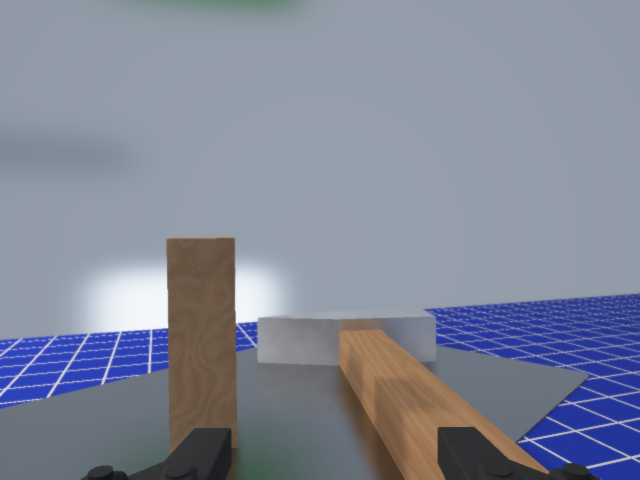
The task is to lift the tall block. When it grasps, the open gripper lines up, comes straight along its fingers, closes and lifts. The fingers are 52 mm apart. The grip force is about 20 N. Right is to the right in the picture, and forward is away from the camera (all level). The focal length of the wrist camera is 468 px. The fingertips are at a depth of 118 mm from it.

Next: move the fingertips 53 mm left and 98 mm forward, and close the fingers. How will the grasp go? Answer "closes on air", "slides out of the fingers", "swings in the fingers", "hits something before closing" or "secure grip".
secure grip
